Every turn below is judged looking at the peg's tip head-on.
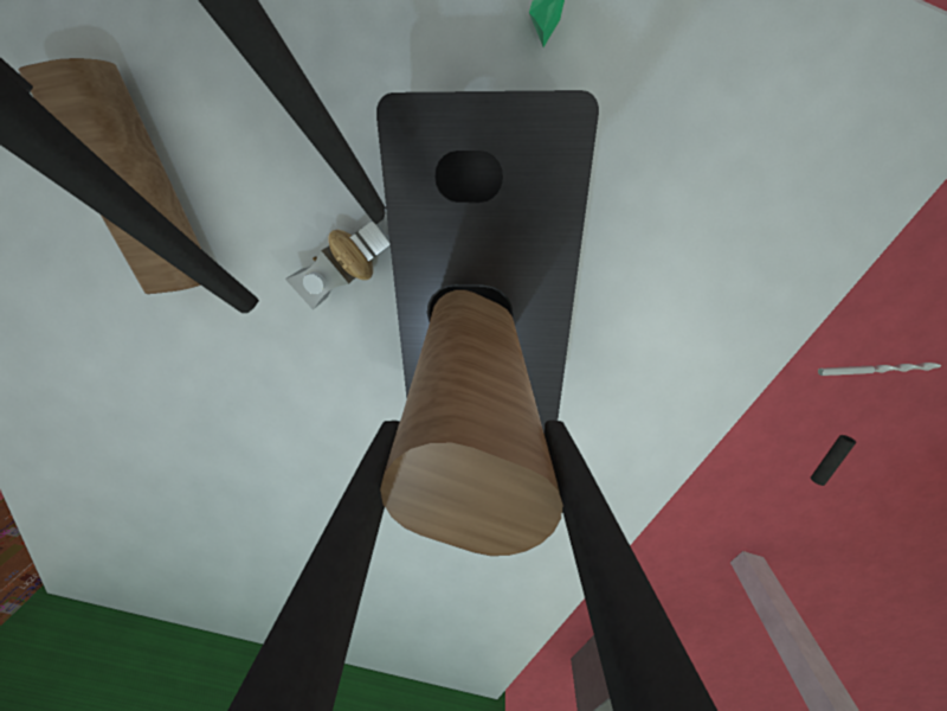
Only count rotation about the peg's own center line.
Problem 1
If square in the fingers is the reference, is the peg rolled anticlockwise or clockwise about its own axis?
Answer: Anticlockwise

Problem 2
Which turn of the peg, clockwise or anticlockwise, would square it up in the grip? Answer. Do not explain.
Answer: Clockwise
